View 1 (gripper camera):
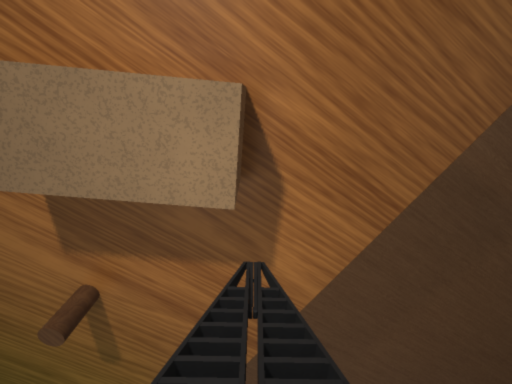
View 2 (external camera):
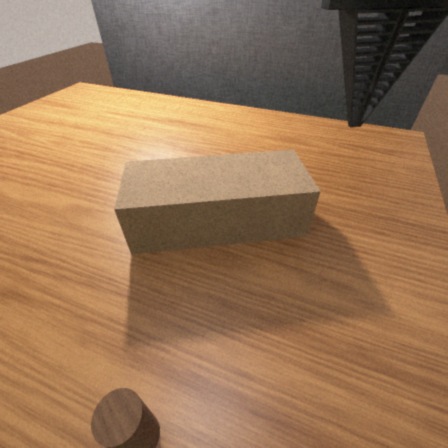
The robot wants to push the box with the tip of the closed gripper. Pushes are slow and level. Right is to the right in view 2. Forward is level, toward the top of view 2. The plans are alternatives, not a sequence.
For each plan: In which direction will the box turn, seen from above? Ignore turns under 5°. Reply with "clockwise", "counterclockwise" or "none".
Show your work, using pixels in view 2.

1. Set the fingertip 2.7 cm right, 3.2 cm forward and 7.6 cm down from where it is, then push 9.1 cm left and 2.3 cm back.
Center of mass: [216, 199]
Path: [346, 178] to [269, 190]
Looking along the push, its line passes 2.8 cm left of the center of mass.
Pushing on the left turns it clockwise.
Answer: clockwise

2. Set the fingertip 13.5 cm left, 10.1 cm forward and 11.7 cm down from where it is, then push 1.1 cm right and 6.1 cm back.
Center of mass: [216, 199]
Path: [208, 175] to [215, 202]
Looking along the push, its line passes 0.1 cm left of the center of mass.
That leaves almost no lever to turn it.
Answer: none

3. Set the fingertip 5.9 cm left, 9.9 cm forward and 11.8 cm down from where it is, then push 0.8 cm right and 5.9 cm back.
Center of mass: [216, 199]
Path: [262, 176] to [273, 202]
Looking along the push, its line passes 7.3 cm left of the center of mass.
Pushing on the left turns it clockwise.
Answer: clockwise

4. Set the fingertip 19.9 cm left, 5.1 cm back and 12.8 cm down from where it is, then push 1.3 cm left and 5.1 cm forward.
Center of mass: [216, 199]
Path: [143, 264] to [141, 230]
Looking along the push, its line passes 9.3 cm left of the center of mass.
Pushing on the left turns it clockwise.
Answer: clockwise
